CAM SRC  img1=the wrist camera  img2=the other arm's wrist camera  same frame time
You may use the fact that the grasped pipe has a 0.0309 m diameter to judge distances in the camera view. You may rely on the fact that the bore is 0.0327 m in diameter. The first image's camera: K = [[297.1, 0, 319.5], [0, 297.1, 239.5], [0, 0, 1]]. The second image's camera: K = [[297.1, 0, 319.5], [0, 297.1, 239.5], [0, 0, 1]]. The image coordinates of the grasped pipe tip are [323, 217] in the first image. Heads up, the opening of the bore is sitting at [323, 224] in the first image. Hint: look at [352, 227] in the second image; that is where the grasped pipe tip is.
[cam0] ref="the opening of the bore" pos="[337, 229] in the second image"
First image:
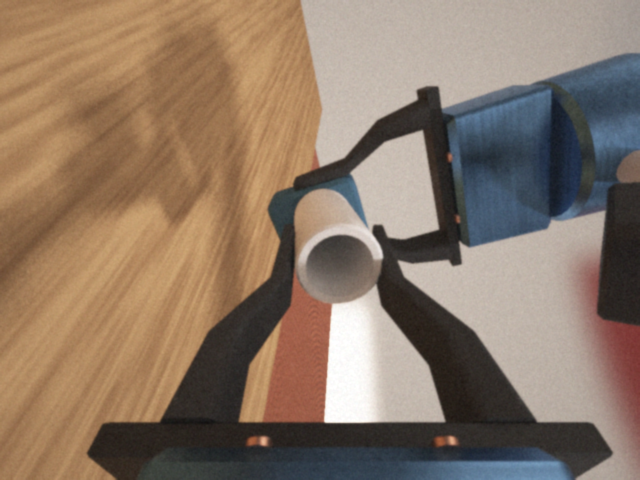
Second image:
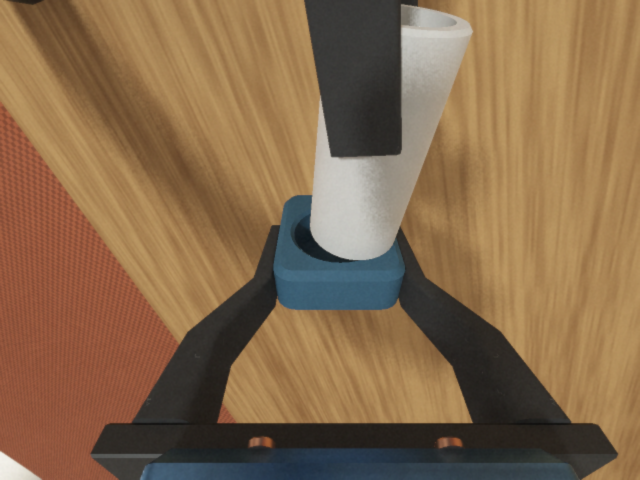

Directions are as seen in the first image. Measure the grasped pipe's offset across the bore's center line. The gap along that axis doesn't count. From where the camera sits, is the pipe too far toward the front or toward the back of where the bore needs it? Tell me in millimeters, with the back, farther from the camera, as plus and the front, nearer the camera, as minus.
-5.4 mm

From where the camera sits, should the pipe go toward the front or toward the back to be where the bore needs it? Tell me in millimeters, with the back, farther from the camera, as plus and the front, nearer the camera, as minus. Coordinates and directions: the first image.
+5.4 mm

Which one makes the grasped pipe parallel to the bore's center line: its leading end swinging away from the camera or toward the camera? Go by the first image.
Toward

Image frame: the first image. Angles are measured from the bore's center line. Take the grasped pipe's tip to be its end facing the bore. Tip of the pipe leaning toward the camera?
No

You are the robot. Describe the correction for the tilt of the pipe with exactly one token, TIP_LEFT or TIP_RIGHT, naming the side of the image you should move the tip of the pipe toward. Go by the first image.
TIP_RIGHT

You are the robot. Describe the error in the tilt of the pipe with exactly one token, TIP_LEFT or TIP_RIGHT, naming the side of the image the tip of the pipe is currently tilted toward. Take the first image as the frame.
TIP_LEFT
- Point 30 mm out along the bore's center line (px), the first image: [324, 250]
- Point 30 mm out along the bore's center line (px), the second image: [341, 152]
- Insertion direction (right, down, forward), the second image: [0.00, 0.77, 0.64]
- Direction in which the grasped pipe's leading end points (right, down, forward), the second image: [-0.08, 0.69, 0.72]
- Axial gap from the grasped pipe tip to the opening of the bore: 2.2 mm
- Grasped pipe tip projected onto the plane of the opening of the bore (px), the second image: [352, 232]
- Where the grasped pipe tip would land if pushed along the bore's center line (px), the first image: [323, 215]
